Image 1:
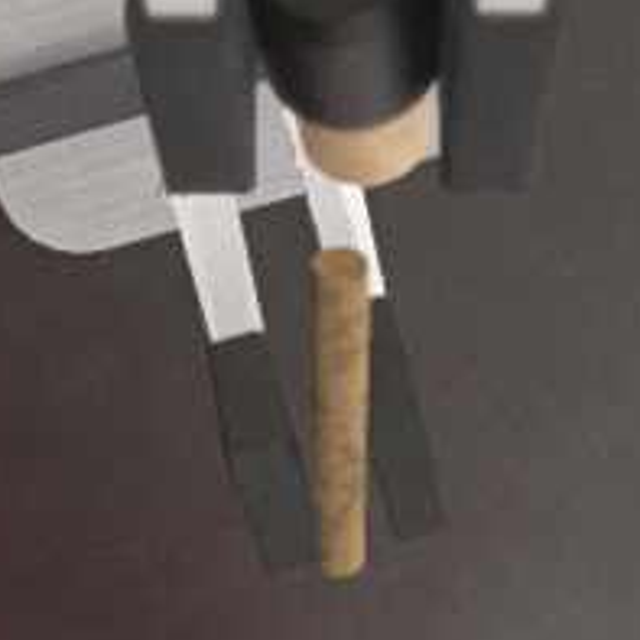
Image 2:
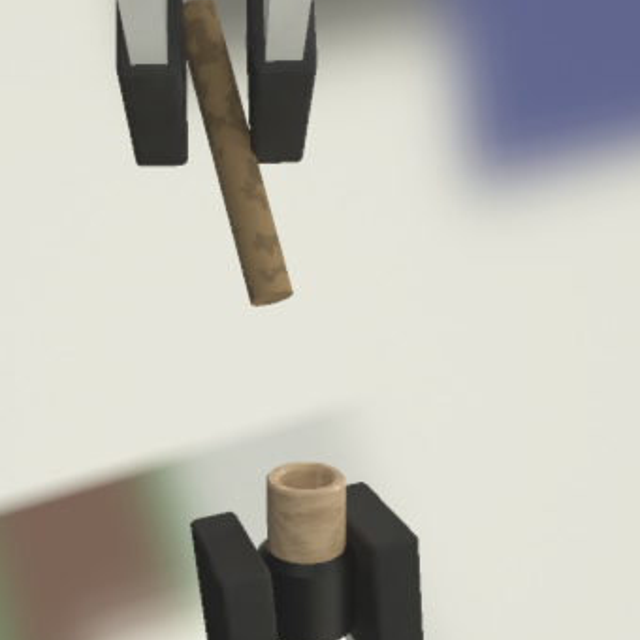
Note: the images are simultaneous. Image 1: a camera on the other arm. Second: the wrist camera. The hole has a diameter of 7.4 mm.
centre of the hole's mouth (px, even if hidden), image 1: x=365, y=128
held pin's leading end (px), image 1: x=340, y=263
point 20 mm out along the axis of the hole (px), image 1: x=382, y=237
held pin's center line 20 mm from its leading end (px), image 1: x=340, y=418
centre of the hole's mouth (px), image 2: x=305, y=476
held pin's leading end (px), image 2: x=271, y=298
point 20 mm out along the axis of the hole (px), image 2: x=304, y=337
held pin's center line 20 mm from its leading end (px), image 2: x=234, y=156
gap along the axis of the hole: 26 mm
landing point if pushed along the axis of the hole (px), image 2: x=275, y=481
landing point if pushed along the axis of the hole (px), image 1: x=311, y=128
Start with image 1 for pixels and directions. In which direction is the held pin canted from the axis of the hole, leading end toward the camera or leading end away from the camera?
away
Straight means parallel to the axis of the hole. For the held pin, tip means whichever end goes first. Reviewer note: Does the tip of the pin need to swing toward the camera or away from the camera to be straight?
The tip needs to swing 29° toward the camera.
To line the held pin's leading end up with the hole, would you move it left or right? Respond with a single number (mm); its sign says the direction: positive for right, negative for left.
+4
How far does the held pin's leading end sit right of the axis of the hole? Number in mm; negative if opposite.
-4
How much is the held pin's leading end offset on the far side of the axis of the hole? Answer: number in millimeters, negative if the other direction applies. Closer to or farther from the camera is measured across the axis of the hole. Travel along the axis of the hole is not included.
+1
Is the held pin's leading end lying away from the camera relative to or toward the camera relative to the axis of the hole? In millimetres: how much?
1 mm away
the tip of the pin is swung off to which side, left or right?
right
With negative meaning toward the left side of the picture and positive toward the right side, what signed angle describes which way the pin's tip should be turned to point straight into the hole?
-10°
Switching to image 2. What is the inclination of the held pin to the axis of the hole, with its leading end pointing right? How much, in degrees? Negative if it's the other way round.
+14
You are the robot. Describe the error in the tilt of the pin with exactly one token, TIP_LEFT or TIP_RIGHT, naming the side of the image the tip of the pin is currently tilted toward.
TIP_RIGHT
